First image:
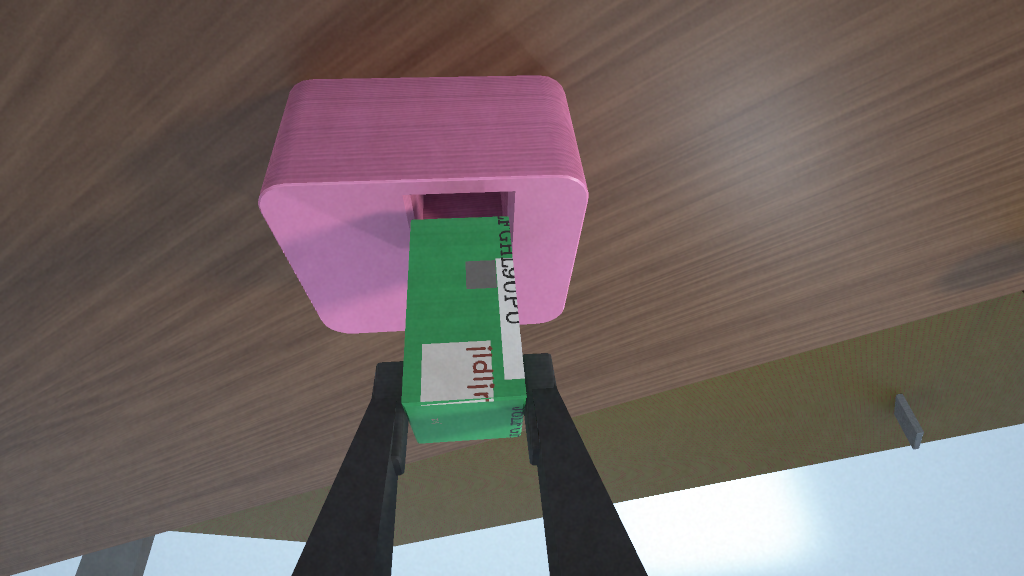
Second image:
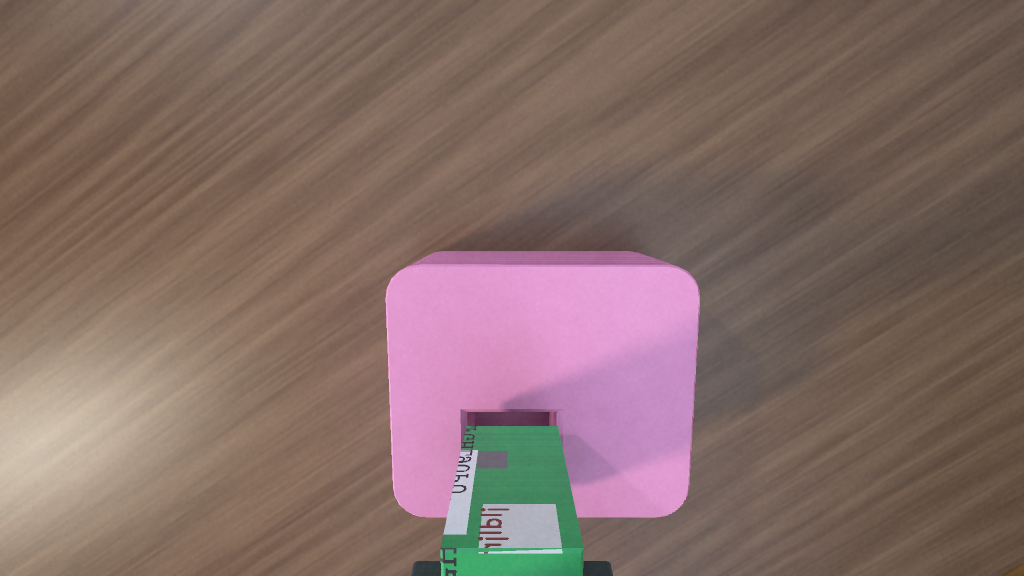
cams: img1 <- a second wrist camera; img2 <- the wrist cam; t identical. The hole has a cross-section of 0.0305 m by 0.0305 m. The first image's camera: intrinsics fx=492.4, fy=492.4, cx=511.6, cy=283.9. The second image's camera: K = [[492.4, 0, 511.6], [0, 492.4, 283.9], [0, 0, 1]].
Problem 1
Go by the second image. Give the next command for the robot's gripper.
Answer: It's lined up and straight, so guide it straight in.
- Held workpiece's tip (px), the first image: (462, 247)
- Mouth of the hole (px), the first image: (462, 230)
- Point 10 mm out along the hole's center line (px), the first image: (462, 253)
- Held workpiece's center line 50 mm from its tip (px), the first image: (466, 391)
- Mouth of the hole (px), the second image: (511, 456)
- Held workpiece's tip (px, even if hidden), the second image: (512, 467)
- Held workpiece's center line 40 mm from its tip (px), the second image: (512, 552)
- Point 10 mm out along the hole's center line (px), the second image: (511, 472)
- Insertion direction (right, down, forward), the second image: [0.00, -0.15, 0.99]
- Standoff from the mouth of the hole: 7.2 mm
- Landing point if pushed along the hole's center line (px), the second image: (512, 456)
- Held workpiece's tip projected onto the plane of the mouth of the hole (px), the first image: (462, 230)
